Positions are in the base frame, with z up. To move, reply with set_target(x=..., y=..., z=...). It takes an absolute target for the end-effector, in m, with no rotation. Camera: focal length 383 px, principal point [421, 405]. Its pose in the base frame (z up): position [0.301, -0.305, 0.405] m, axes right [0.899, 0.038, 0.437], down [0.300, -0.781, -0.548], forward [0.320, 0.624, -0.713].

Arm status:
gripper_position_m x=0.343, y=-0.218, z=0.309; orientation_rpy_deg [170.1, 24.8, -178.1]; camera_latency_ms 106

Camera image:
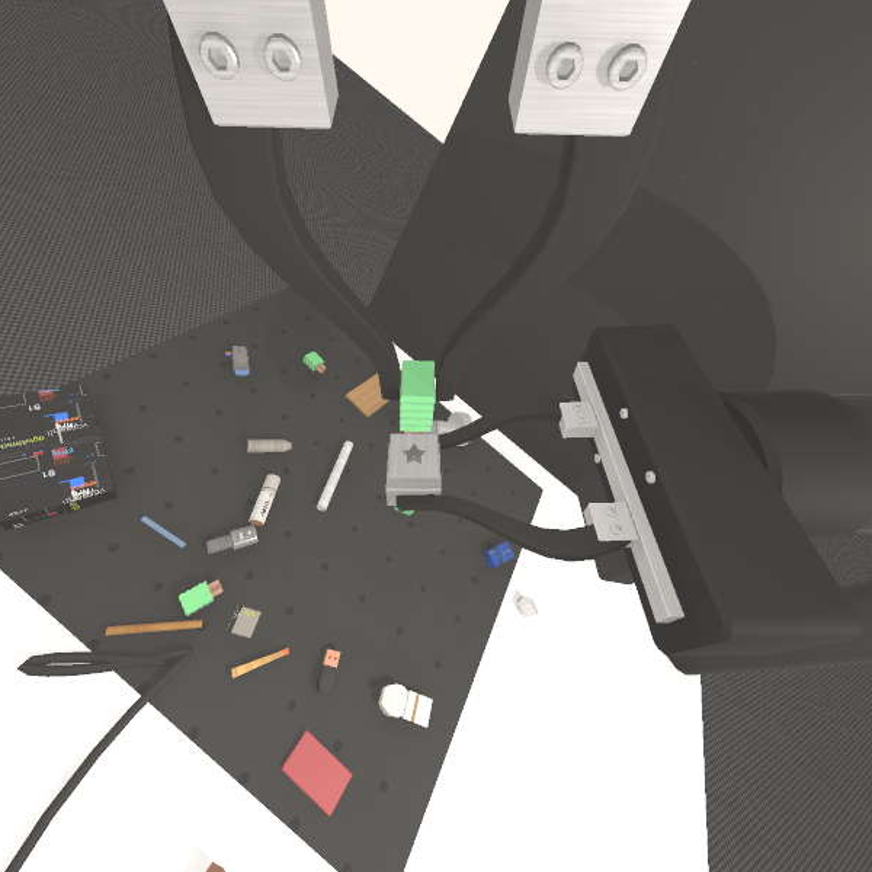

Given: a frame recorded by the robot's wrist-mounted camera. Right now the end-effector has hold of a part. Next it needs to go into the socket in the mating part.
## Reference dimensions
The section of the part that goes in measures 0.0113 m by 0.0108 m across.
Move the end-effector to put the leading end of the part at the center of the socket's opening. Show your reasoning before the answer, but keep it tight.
Now at x=0.343, y=-0.218, z=0.309
Move by x=0.012, y=0.005, z=-0.027
x: 0.343 + 0.012 = 0.355
y: -0.218 + 0.005 = -0.213
z: 0.309 - 0.027 = 0.282
Answer: set_target(x=0.355, y=-0.213, z=0.282)
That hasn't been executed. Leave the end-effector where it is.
set_target(x=0.343, y=-0.218, z=0.309)
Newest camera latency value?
106 ms
